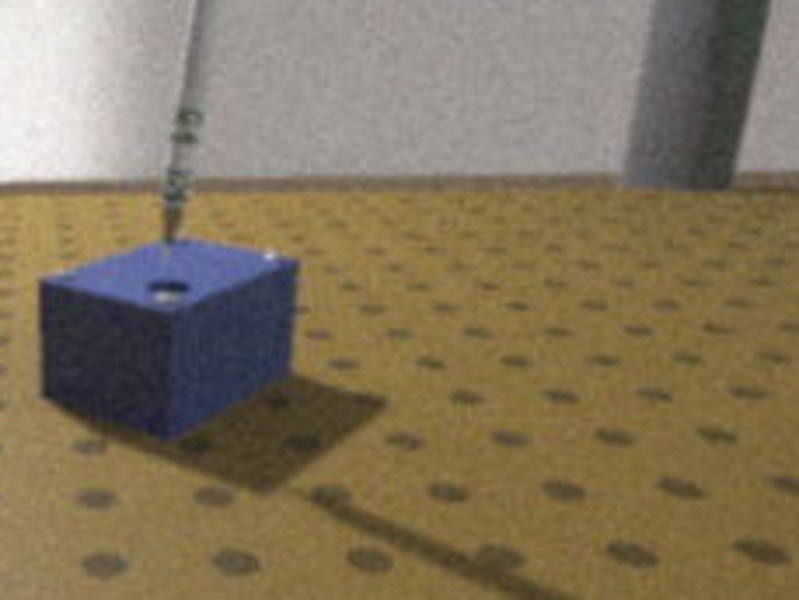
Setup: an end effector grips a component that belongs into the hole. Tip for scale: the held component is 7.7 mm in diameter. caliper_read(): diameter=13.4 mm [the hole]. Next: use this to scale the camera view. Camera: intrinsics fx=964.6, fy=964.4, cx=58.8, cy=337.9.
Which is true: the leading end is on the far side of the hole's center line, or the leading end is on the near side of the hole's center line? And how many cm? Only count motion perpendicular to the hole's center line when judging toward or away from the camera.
Unclear from this view: somewhere between 1.30 cm to the near side and 0.20 cm to the far side. A closer look or another angle would help.
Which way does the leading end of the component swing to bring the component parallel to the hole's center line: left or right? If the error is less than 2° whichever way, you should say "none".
right
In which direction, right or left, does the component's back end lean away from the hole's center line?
right
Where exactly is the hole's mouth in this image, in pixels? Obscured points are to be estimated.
(168, 287)
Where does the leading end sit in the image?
(165, 258)
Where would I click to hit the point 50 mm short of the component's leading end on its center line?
(196, 68)
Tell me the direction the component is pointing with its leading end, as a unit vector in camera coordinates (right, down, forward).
[-0.13, 0.95, 0.30]
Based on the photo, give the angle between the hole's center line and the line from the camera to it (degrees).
73.3°
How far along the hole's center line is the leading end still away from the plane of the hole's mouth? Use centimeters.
1.04 cm
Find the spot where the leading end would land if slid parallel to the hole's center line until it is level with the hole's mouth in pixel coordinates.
(163, 295)
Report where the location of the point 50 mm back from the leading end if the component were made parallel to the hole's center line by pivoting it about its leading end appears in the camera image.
(170, 67)
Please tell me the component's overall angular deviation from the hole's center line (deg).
8.2°
